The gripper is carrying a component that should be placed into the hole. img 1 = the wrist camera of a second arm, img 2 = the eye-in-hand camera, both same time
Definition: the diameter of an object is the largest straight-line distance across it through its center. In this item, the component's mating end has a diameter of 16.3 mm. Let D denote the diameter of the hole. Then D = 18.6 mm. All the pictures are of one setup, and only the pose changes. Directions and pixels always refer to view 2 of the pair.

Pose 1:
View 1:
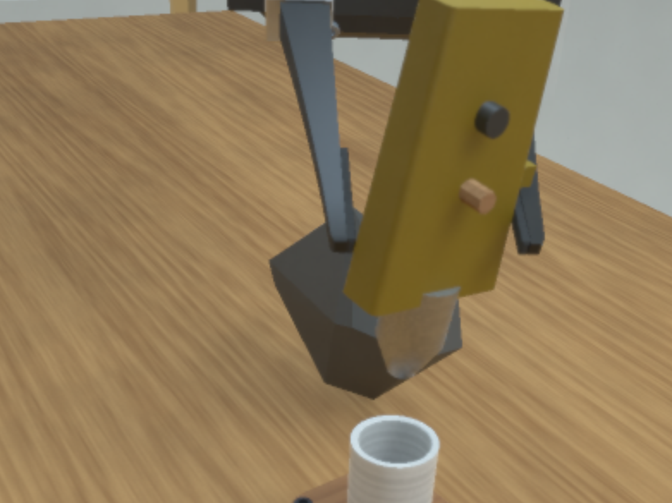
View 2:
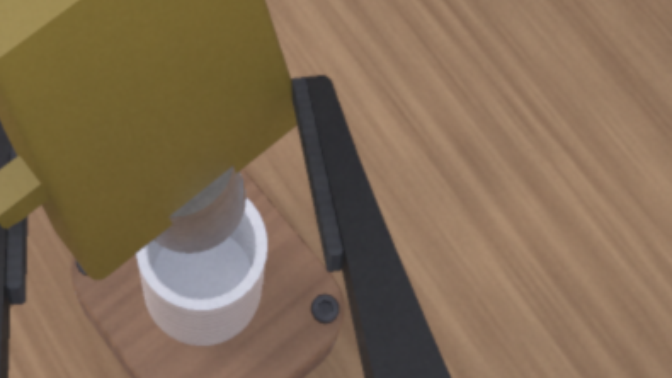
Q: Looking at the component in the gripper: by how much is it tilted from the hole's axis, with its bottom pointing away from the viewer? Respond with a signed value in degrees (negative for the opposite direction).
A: -2
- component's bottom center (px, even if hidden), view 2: (200, 221)
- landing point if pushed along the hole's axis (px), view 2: (201, 256)
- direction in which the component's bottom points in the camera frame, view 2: [0.13, 0.52, 0.85]

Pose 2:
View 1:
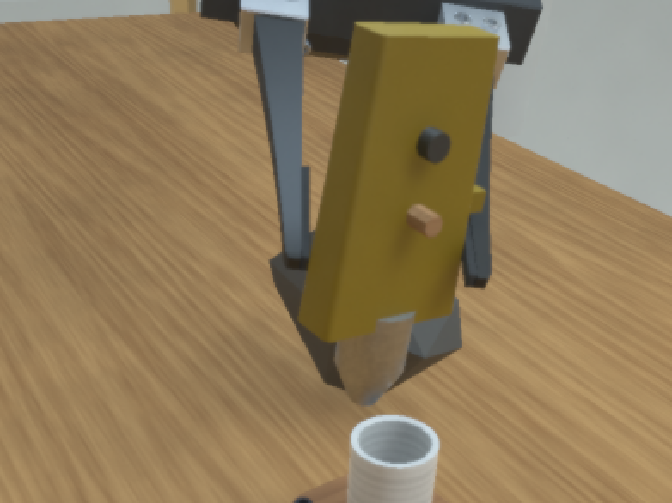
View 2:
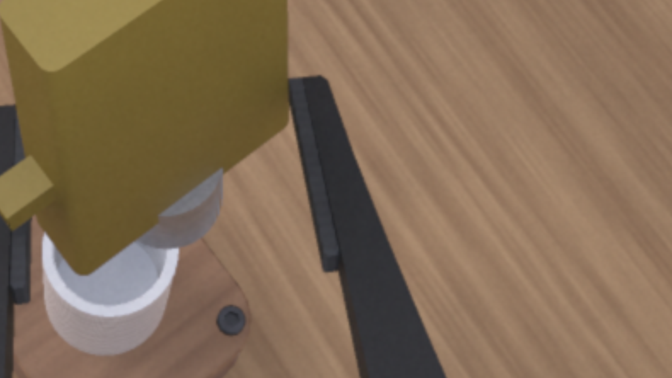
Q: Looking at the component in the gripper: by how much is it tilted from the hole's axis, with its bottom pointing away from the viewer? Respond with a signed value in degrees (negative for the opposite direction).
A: +2
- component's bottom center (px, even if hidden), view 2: (169, 215)
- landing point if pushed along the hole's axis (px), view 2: (164, 241)
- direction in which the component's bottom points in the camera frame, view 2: [0.00, 0.49, 0.87]

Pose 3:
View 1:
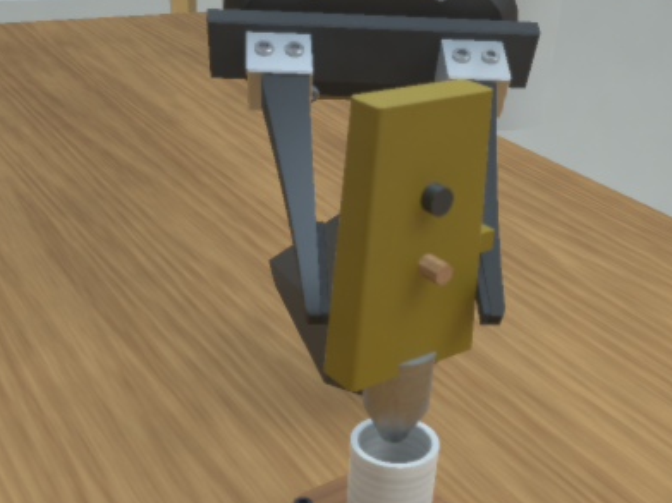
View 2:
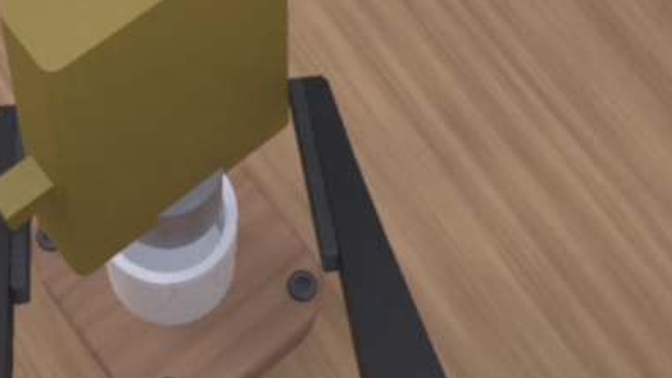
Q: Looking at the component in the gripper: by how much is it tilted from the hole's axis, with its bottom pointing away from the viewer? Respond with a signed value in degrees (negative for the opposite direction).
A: 0
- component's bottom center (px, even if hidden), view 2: (169, 215)
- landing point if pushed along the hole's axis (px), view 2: (170, 217)
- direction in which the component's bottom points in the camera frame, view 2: [0.00, 0.49, 0.87]

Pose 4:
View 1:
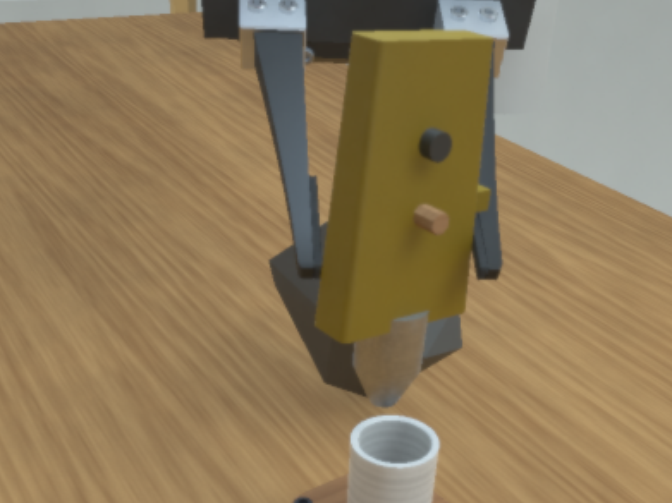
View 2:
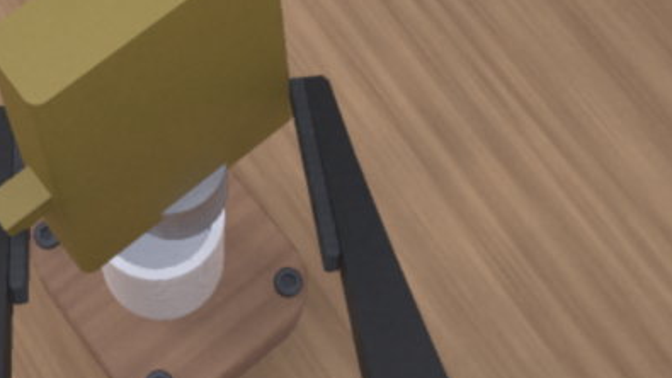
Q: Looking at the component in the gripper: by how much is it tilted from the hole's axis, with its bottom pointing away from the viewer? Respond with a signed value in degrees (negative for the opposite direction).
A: +3
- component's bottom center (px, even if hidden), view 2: (178, 202)
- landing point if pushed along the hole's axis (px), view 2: (180, 223)
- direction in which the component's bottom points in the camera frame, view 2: [0.03, 0.44, 0.90]

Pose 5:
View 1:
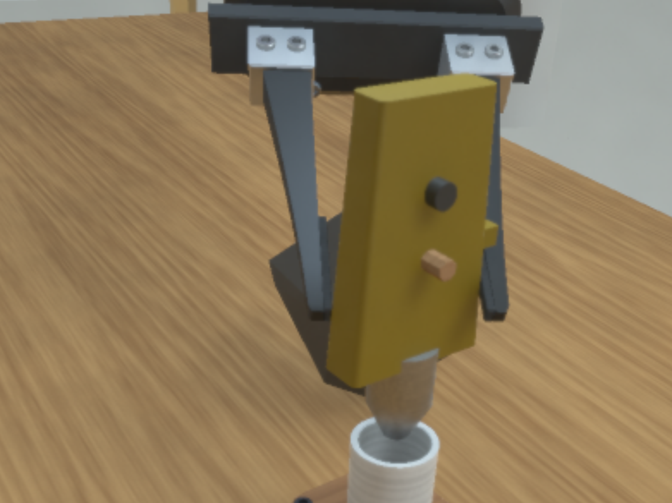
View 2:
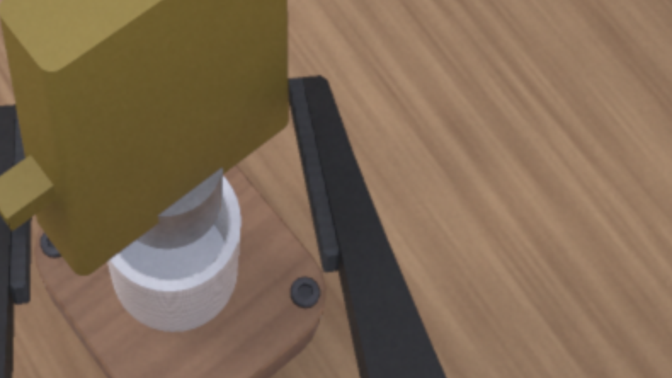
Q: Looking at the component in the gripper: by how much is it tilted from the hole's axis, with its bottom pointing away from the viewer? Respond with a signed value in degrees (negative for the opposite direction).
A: 0
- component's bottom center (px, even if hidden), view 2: (169, 215)
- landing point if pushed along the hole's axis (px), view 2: (170, 220)
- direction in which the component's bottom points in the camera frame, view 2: [0.00, 0.49, 0.87]
